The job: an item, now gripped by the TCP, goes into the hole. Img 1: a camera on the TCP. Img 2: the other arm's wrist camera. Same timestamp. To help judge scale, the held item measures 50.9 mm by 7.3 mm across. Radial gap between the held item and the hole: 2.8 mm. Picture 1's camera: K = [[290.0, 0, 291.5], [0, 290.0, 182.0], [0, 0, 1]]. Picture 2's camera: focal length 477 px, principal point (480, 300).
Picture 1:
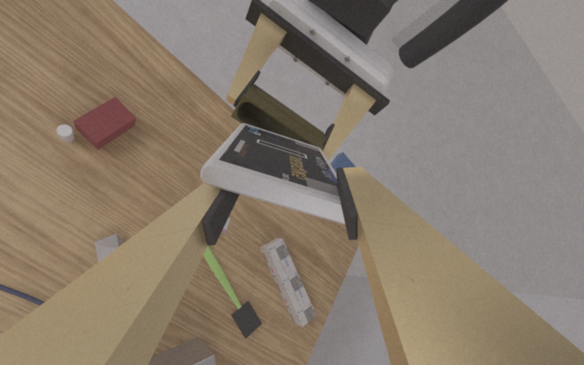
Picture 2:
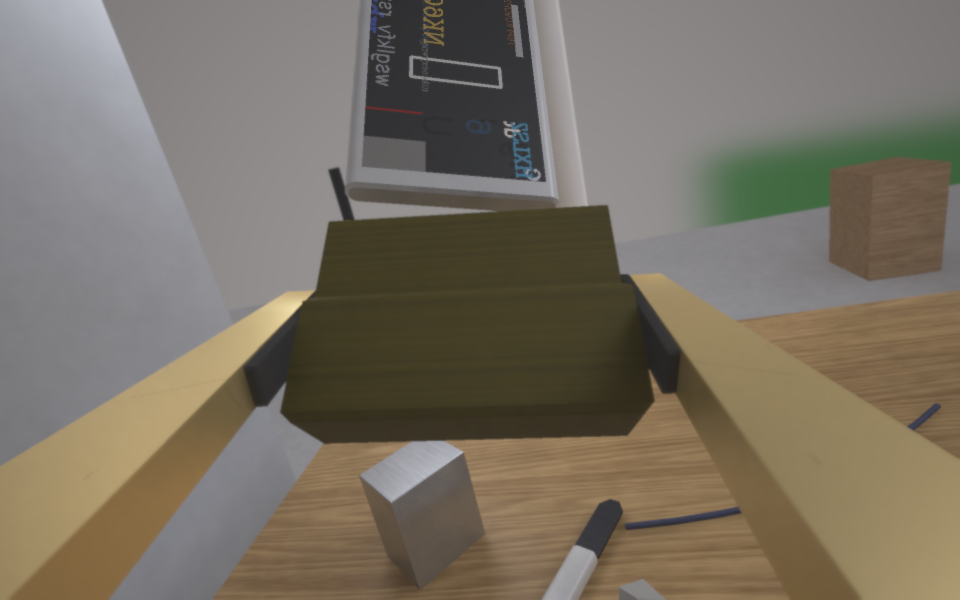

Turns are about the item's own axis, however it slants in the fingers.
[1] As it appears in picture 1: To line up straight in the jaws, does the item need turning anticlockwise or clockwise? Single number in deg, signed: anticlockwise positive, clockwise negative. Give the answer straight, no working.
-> 23
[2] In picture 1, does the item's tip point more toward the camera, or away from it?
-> away
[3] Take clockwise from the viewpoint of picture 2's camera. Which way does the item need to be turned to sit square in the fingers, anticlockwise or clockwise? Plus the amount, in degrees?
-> clockwise, 23°
